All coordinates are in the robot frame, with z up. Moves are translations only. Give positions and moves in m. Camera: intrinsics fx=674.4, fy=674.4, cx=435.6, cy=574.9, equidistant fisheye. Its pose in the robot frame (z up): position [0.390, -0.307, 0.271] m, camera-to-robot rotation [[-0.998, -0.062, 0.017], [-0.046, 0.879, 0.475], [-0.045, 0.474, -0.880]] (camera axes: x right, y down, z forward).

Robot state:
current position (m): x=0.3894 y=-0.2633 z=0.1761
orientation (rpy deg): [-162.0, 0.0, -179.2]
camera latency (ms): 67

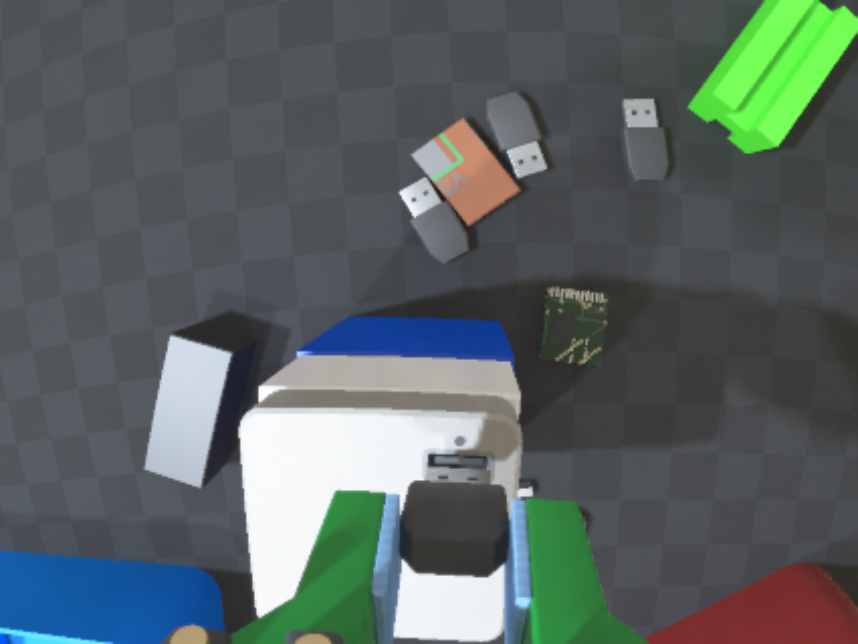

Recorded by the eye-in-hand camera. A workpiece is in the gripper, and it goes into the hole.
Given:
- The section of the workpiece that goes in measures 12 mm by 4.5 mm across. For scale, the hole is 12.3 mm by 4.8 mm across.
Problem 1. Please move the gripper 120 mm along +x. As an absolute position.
x=0.5094 y=-0.2633 z=0.1761
